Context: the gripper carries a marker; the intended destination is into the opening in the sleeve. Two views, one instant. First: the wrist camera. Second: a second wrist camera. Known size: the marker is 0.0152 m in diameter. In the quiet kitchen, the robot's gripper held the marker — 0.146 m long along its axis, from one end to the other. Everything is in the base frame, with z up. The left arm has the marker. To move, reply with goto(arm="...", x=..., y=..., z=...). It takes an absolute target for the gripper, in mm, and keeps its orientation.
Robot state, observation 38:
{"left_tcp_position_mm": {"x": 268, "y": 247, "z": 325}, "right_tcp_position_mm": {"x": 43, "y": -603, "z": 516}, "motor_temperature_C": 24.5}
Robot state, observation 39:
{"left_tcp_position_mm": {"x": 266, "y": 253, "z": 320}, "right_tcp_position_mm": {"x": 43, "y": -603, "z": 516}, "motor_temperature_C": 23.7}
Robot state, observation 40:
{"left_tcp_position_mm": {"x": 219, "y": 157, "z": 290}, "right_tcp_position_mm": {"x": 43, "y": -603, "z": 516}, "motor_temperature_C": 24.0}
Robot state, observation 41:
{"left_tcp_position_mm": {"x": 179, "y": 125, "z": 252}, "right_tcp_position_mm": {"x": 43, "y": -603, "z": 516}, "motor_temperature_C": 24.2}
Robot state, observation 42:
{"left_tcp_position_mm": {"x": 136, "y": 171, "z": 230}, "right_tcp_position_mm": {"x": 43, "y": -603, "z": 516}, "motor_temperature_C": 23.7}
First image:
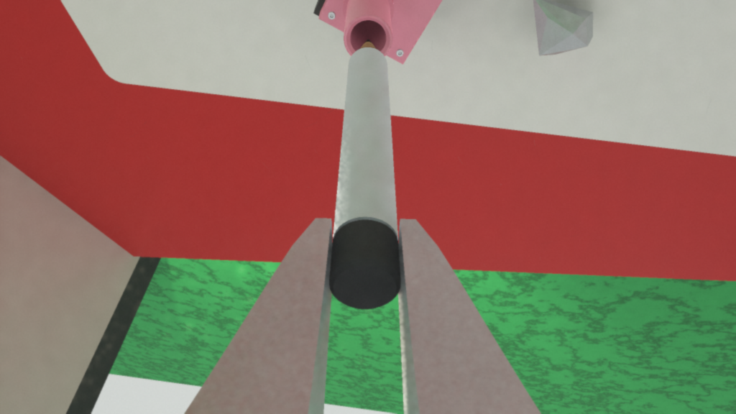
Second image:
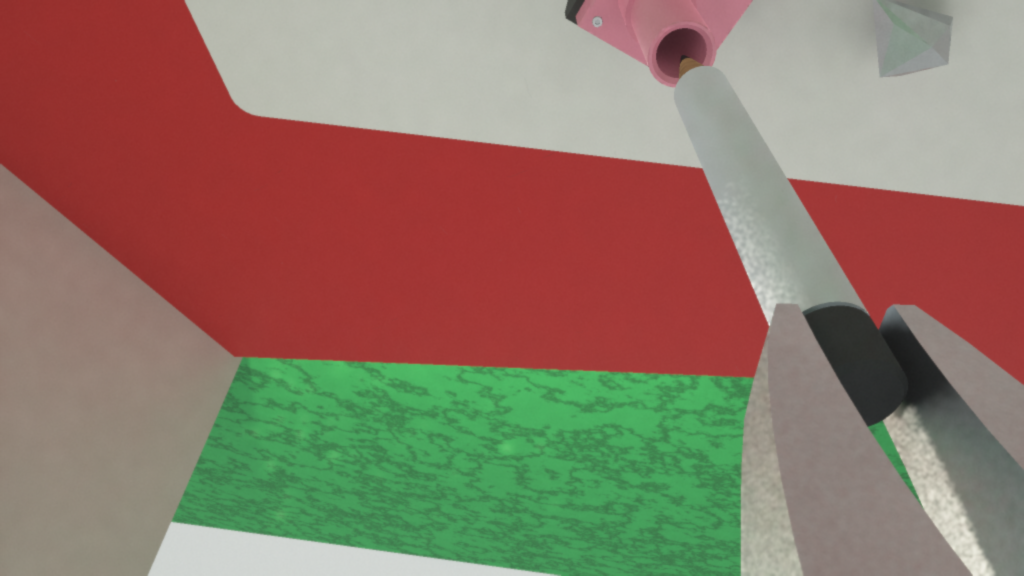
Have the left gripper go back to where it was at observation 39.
goto(arm="left", x=266, y=253, z=320)
